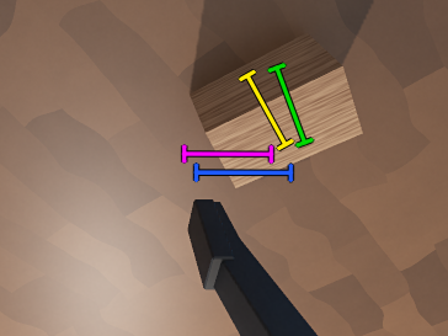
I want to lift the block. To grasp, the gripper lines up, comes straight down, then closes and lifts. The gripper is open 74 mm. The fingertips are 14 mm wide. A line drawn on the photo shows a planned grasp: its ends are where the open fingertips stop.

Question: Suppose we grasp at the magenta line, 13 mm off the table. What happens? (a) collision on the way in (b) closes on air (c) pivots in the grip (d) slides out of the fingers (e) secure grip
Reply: d
